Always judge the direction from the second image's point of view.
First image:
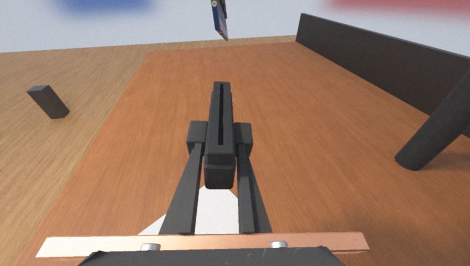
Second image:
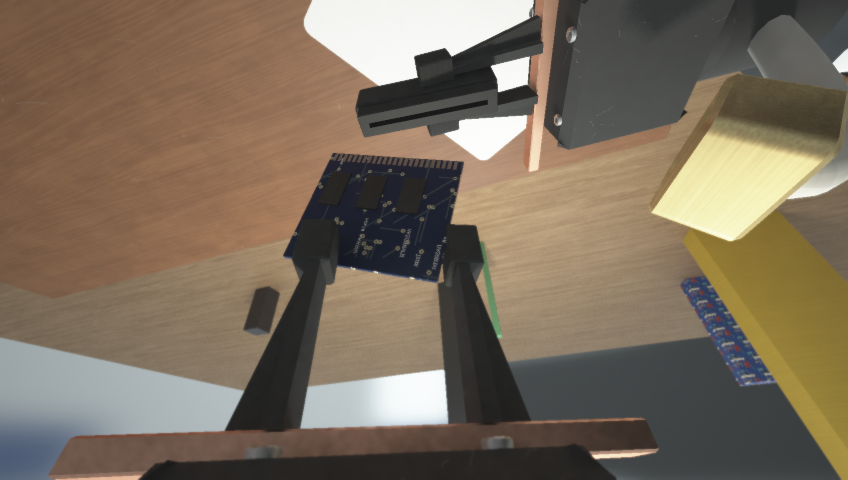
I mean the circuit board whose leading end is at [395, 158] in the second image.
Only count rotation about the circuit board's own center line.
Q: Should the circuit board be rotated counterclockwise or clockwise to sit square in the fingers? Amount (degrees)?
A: clockwise, 15°
